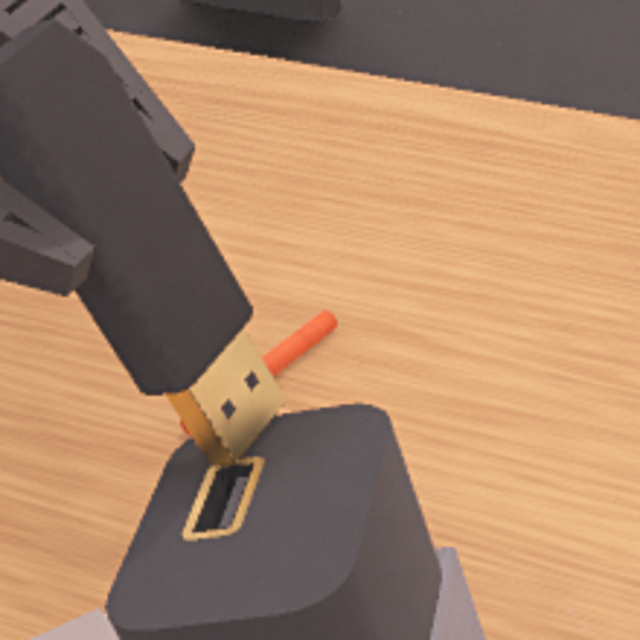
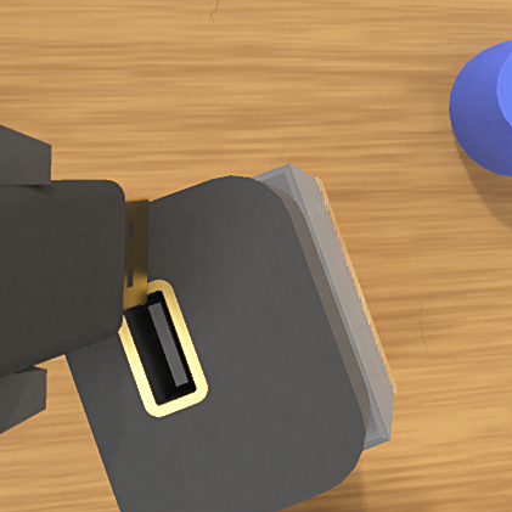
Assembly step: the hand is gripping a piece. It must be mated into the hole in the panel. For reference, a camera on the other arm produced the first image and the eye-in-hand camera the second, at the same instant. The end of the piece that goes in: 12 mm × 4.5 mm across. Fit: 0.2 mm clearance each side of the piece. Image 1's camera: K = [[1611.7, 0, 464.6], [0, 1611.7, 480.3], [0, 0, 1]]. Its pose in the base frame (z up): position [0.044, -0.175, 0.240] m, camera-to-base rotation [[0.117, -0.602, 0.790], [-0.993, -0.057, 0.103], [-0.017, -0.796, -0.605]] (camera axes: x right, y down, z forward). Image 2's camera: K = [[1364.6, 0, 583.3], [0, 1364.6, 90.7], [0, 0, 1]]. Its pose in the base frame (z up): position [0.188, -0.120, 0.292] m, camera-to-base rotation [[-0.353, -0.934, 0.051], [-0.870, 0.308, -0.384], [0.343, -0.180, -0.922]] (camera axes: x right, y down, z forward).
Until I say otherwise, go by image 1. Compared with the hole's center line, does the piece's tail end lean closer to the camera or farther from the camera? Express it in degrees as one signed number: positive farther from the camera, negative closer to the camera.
4
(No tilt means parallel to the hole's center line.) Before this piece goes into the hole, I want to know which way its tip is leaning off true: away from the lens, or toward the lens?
Toward the lens
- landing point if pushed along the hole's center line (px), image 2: (130, 249)
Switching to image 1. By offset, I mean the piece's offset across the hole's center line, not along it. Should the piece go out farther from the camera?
No
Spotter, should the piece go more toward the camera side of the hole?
Yes
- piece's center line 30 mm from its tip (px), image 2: (11, 274)
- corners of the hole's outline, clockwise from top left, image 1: (217, 468), (255, 462), (231, 528), (191, 533)
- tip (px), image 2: (128, 250)
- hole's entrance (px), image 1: (224, 497)
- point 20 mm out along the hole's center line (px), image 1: (161, 352)
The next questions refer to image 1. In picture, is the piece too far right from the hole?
Yes
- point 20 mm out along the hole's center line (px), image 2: (122, 364)
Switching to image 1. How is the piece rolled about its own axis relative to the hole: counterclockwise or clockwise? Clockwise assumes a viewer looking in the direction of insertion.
clockwise
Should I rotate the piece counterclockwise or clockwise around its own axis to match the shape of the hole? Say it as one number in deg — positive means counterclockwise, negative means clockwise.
21
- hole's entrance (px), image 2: (159, 347)
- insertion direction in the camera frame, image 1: [0.25, 0.79, 0.56]
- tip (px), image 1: (249, 433)
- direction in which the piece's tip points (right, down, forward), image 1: [0.41, 0.75, 0.52]
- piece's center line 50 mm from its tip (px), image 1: (21, 63)
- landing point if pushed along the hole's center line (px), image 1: (251, 438)
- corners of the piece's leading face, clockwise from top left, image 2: (110, 196), (149, 197), (147, 303), (108, 303)
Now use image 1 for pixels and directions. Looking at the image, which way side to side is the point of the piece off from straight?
Right
